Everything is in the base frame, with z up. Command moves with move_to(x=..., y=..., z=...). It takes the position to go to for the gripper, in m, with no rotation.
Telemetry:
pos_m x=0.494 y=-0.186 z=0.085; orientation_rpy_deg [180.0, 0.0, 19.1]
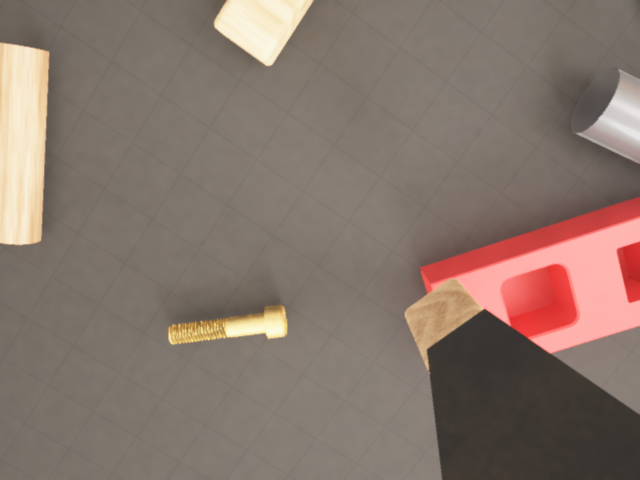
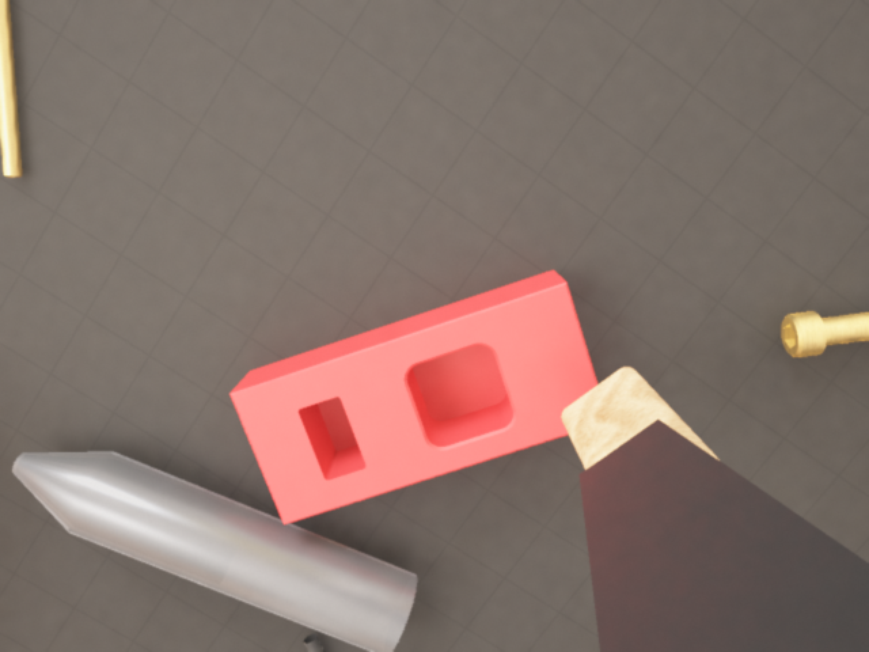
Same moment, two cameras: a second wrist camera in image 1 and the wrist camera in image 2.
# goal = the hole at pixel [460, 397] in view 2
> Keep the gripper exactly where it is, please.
move_to(x=0.494, y=-0.186, z=0.085)
